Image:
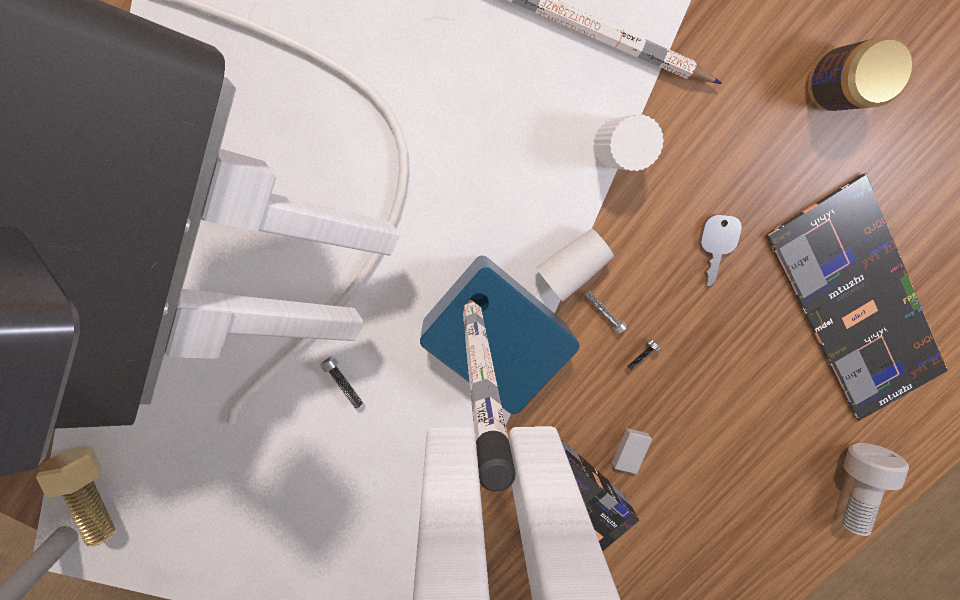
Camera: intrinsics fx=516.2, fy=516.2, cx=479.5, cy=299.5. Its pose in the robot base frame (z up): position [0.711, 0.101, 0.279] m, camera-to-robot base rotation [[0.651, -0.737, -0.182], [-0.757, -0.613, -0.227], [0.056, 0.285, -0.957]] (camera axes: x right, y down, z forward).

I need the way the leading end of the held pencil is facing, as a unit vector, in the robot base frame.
[0.00, 0.00, -1.00]
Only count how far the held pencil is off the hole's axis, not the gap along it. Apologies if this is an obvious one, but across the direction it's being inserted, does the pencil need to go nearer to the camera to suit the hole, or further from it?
further
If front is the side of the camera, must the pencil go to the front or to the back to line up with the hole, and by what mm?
To the back, 2.5 mm.
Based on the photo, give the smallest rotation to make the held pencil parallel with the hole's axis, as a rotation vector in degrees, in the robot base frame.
[0, 0, 0]
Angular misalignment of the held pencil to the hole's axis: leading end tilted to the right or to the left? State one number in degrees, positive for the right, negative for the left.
0
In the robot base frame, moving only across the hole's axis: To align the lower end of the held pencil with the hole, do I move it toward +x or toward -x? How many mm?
+x, 1.4 mm
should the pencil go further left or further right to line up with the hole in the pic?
further right
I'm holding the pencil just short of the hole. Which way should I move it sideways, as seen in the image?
Right.
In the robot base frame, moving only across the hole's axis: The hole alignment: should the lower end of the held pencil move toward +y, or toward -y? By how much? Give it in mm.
-y, 4.5 mm
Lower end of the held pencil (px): (470, 300)
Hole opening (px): (478, 303)
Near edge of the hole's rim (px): (477, 294)
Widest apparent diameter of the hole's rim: 20 px
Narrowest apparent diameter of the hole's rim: 19 px
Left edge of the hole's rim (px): (469, 305)
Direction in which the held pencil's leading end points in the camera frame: [-0.06, -0.29, 0.96]
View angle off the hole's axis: 17°
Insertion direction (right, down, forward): [-0.06, -0.29, 0.96]
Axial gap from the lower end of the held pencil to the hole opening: 0.2 mm
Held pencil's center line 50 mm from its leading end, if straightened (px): (475, 335)
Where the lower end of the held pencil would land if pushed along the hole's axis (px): (470, 300)
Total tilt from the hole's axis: 0°
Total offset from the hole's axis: 4.7 mm
